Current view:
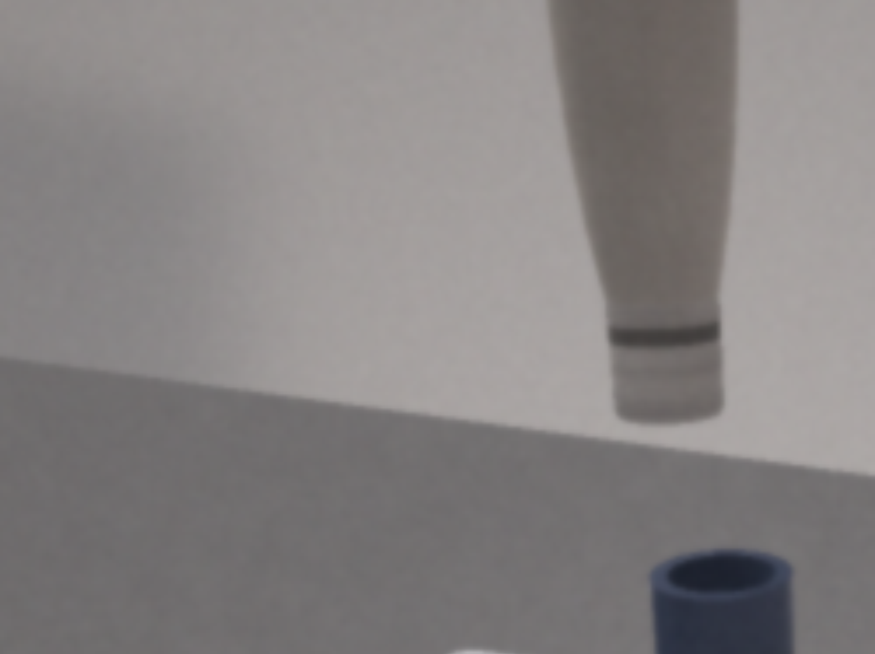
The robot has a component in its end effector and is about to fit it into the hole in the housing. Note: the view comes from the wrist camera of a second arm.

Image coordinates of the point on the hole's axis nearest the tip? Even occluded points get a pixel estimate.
(713, 408)

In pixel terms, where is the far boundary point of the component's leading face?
(670, 402)

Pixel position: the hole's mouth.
(721, 573)

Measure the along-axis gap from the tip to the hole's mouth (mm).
13 mm

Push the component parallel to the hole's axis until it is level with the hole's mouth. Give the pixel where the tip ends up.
(680, 579)

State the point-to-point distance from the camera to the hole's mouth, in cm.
8.5 cm

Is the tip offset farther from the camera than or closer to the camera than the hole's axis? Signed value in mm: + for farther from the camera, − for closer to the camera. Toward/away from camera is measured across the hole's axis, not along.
-1

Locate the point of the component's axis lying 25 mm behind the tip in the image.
(644, 18)

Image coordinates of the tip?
(669, 413)
